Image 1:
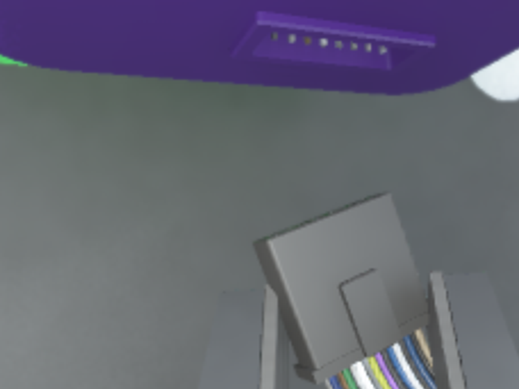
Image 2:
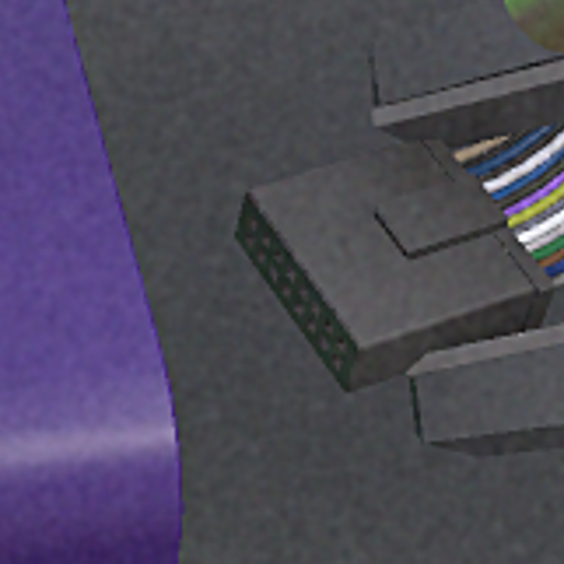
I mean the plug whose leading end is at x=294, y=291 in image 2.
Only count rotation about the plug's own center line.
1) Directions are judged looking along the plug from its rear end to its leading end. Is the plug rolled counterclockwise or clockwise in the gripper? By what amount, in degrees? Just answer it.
clockwise, 28°
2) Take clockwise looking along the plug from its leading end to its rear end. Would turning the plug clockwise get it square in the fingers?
yes
